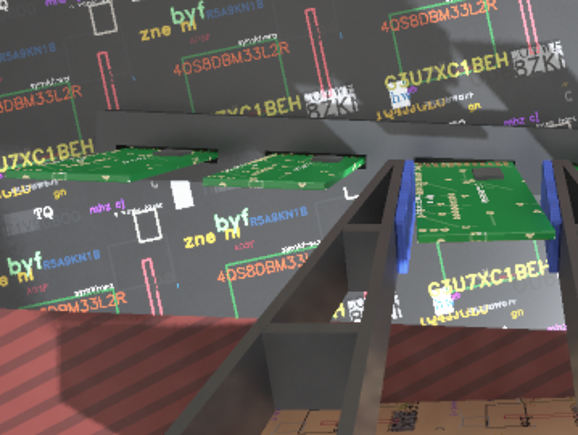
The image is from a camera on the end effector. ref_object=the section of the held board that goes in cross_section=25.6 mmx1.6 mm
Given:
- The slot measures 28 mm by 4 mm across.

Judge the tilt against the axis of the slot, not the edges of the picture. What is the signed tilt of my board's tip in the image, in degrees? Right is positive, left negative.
-5.6°
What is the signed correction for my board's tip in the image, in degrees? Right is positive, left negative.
5.6°
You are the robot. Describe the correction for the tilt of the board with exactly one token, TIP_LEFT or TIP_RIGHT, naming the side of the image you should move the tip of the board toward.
TIP_RIGHT
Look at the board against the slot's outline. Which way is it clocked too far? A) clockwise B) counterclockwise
B
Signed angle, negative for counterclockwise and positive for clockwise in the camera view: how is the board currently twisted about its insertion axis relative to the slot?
-2.3°
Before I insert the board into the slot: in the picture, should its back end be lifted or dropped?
Lifted
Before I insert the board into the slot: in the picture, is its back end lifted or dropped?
Dropped
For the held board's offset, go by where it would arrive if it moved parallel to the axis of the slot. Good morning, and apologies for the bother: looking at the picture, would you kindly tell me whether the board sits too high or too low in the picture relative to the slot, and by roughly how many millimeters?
Too high, by 1.5 mm
